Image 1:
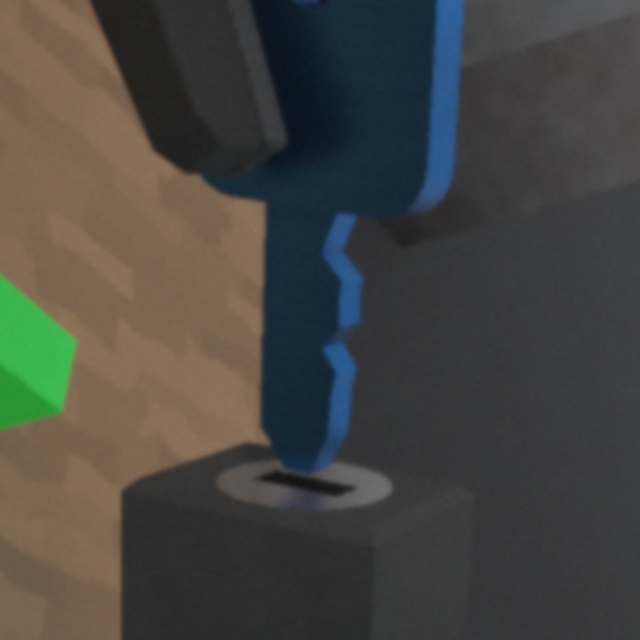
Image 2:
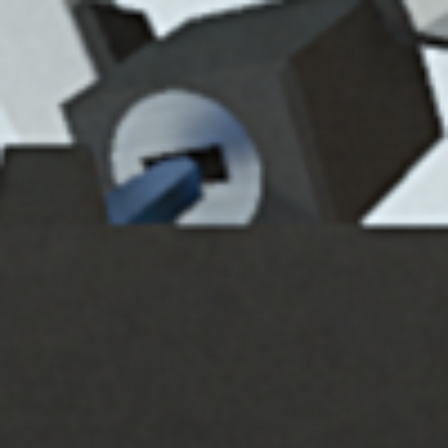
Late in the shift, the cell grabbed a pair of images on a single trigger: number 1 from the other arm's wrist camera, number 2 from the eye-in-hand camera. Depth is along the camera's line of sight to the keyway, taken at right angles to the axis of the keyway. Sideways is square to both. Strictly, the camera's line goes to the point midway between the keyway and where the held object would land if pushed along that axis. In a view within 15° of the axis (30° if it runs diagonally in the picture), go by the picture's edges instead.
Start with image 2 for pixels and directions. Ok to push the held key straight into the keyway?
Yes. It's lined up and straight, so push it straight in.
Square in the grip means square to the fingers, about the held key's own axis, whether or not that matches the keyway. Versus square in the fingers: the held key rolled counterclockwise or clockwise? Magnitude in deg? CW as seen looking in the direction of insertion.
20° counterclockwise
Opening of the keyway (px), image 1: (305, 483)
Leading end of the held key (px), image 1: (307, 468)
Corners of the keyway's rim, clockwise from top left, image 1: (250, 479), (276, 470), (360, 487), (336, 498)
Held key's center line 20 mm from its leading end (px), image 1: (317, 195)
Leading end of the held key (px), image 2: (178, 175)
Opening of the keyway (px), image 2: (185, 169)
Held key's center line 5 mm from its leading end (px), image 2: (151, 197)
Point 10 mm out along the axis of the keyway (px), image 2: (130, 213)
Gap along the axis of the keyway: 0.001 m
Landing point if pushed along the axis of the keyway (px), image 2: (185, 170)
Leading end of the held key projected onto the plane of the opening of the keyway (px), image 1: (306, 484)
